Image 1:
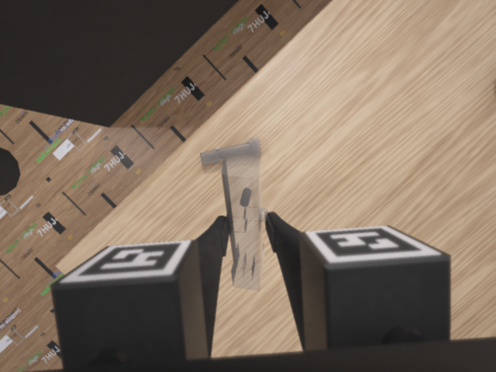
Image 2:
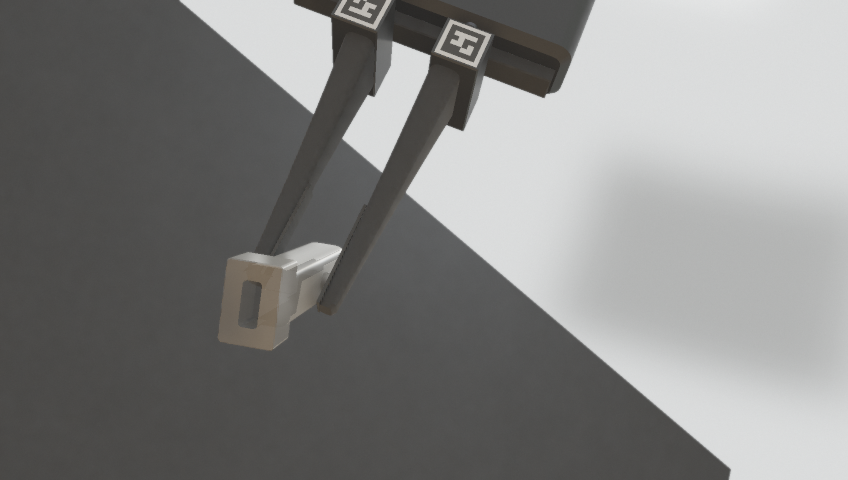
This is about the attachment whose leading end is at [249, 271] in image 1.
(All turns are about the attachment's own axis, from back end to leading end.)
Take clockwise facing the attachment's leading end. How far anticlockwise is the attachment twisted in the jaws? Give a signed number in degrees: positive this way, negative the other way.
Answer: 13

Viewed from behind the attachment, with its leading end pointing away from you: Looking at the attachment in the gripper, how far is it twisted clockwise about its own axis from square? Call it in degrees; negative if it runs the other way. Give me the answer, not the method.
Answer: 13

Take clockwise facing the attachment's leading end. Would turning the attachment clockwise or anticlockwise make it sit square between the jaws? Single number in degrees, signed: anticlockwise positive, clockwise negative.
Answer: -13
